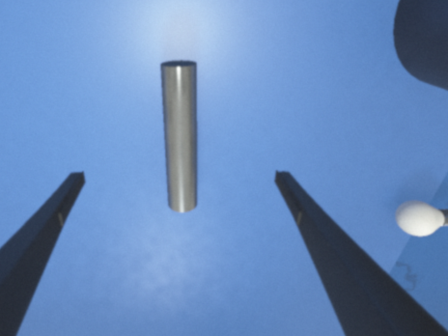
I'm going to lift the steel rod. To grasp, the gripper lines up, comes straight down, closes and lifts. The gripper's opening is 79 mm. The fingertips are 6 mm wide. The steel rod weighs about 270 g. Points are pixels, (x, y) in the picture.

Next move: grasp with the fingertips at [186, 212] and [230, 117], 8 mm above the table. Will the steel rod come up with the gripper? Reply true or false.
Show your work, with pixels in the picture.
Way in: clear.
The fingers overlap it by 12 mm from their tips.
They meet a corner or a slope.
That's too steep for friction to hold.
Answer: false
